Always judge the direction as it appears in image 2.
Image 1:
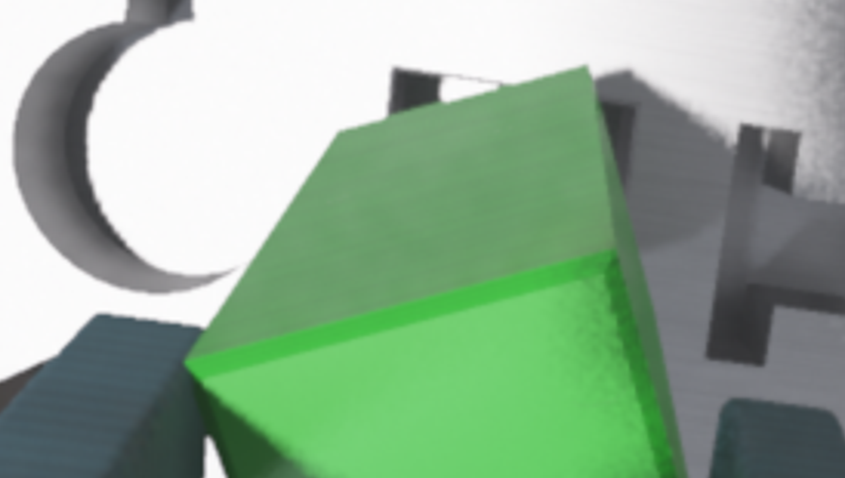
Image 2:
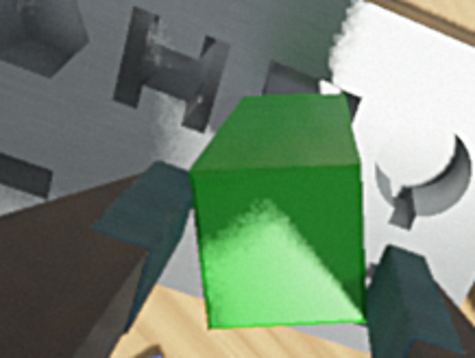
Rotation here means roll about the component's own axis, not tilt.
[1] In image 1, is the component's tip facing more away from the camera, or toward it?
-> Away
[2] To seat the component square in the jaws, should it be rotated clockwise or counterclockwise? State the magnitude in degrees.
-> Clockwise, 23.1 deg
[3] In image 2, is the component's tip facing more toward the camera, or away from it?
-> Away
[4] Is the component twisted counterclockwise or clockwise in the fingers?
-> Counterclockwise
